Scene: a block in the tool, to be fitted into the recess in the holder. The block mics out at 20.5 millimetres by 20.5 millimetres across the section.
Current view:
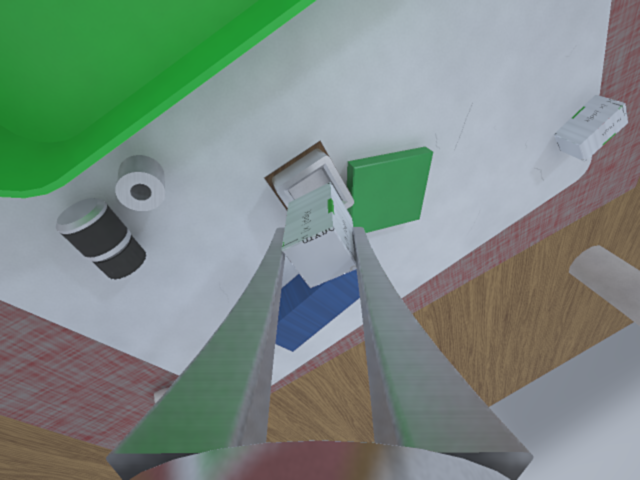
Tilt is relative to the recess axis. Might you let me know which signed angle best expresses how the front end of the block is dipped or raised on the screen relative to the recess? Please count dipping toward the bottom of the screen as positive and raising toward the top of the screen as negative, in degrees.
-8°

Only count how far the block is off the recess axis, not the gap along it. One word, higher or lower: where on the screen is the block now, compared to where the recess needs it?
higher

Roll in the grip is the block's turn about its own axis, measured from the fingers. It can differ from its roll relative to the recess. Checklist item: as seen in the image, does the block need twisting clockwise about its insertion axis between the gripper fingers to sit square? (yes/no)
Yes

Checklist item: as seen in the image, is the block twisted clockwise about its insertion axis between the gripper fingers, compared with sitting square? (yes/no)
No

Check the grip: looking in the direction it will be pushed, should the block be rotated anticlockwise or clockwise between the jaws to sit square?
It should be rotated clockwise between the jaws.

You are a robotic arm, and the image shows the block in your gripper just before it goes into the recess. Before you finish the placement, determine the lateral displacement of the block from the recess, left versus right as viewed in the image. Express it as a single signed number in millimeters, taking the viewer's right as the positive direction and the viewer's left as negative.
-4.6 mm

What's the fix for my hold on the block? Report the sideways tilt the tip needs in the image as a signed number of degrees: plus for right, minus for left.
-14°

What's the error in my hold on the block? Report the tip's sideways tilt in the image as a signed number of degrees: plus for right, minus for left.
14°
